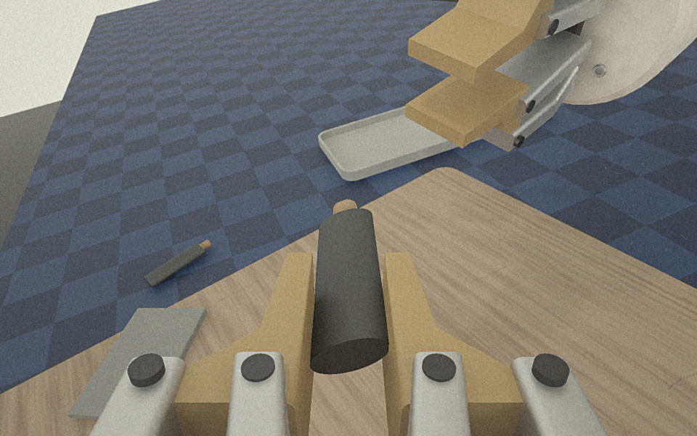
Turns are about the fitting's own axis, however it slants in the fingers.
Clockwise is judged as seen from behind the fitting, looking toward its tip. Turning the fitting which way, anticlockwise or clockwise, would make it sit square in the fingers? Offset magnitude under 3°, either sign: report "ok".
Clockwise
